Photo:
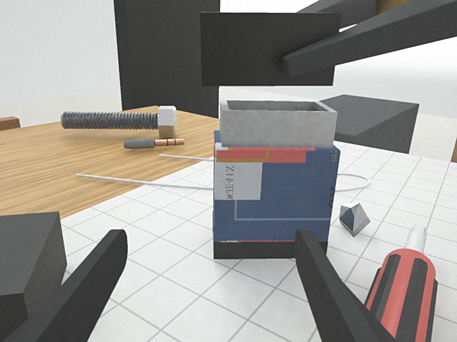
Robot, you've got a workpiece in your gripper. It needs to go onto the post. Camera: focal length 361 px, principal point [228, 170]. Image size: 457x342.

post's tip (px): [274, 105]
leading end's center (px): [262, 79]
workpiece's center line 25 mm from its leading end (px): [265, 22]
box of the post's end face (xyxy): [220, 99, 337, 112]
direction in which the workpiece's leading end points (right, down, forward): [0.00, 0.91, 0.41]
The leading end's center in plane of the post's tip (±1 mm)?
no
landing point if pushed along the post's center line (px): [261, 104]
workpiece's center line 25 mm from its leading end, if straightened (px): [266, 22]
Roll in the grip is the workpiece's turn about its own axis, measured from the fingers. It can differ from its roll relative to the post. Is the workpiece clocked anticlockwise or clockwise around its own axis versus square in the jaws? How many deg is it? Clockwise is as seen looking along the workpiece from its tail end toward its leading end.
clockwise, 23°
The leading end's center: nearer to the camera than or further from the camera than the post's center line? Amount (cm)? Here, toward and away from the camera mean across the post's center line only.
Unclear from this view: somewhere between 0.80 cm nearer and 0.40 cm further. I'd look again from closer, or from another side.
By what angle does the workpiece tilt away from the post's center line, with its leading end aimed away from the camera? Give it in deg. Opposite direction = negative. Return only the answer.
3
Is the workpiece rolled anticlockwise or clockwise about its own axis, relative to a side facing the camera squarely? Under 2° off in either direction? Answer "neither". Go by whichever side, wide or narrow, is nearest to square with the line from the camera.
anticlockwise
